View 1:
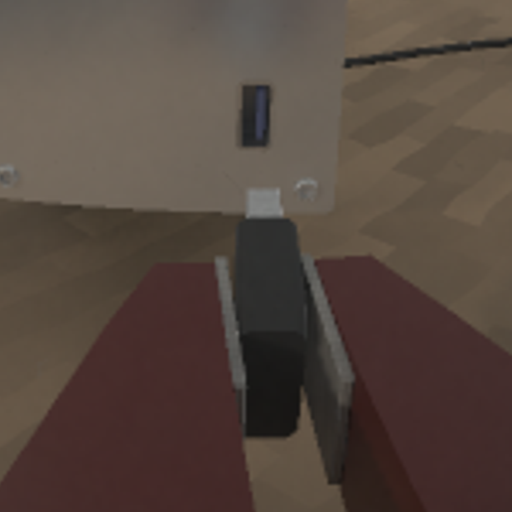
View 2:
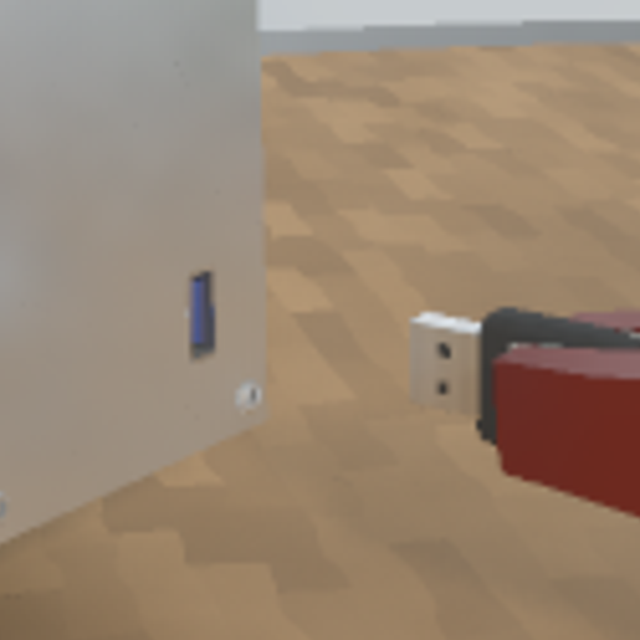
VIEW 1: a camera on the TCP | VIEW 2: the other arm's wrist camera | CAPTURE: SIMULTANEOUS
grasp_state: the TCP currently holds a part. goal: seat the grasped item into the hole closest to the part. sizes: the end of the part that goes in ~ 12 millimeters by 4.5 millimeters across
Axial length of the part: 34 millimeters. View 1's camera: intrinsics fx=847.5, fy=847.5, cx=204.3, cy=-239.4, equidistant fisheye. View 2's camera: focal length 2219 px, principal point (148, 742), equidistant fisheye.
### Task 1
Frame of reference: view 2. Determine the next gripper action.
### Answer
It's lined up and straight, so guide it straight in.
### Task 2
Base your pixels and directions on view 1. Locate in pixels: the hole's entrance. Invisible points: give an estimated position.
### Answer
(255, 116)
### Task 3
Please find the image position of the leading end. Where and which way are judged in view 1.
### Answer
(261, 224)
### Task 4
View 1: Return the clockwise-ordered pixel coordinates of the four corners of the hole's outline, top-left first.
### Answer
(242, 84), (271, 84), (268, 146), (240, 146)
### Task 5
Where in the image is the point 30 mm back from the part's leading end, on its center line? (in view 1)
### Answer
(267, 362)
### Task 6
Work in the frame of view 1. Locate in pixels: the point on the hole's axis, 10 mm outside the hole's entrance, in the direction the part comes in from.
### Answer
(257, 140)
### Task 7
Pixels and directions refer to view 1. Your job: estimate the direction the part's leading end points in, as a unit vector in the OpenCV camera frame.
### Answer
[0.04, -0.02, 1.00]
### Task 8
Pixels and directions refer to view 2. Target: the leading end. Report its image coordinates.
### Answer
(417, 357)
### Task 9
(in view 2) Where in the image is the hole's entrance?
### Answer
(202, 314)
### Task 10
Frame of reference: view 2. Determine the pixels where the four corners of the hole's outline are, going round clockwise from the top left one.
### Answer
(190, 277), (212, 269), (214, 351), (193, 360)
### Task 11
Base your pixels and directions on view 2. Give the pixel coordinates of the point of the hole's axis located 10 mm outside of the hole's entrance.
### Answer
(257, 325)
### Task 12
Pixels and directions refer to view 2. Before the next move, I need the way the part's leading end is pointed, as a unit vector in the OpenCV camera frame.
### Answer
[-0.77, -0.27, 0.58]
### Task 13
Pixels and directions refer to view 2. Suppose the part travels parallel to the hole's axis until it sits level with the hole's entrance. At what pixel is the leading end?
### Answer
(202, 313)
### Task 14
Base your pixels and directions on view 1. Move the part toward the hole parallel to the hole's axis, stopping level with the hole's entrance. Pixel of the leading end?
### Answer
(255, 115)
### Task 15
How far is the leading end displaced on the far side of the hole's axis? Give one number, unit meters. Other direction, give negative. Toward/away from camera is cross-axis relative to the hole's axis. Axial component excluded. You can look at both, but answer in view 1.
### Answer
0.000
